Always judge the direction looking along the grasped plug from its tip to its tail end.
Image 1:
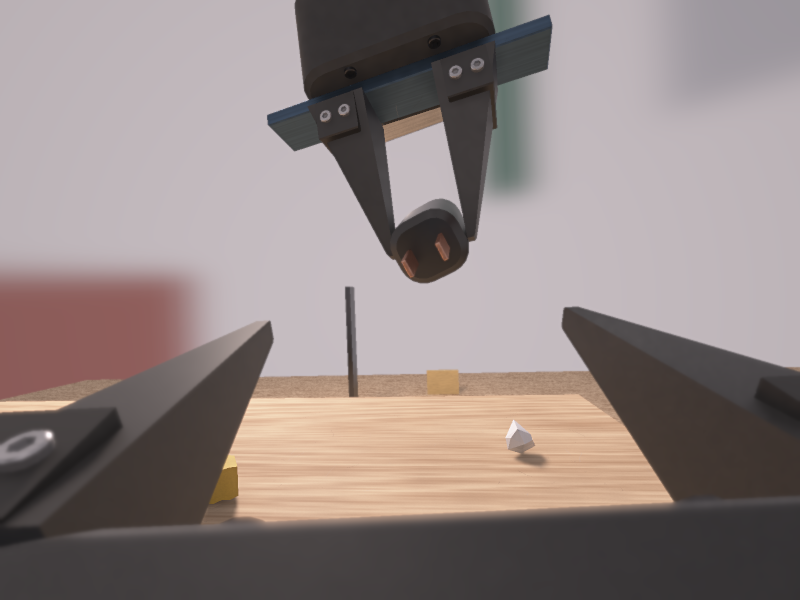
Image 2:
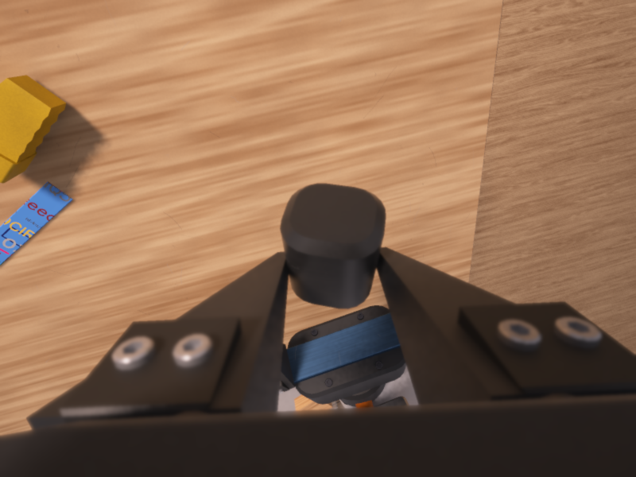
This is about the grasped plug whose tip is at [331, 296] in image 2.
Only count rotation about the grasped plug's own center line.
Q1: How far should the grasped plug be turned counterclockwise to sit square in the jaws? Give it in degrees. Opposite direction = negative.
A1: -14.1
